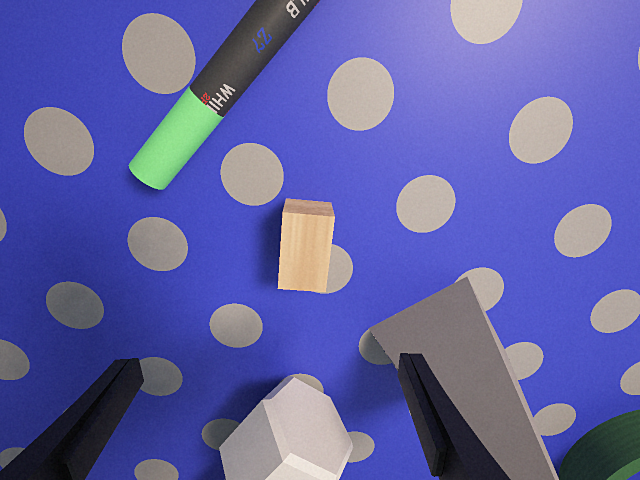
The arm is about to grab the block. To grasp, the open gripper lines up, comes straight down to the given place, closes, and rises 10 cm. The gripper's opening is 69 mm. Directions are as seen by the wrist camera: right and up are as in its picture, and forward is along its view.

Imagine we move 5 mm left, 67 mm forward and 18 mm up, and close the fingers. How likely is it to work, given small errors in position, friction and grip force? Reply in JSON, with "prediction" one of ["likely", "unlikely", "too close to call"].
{"prediction": "too close to call"}
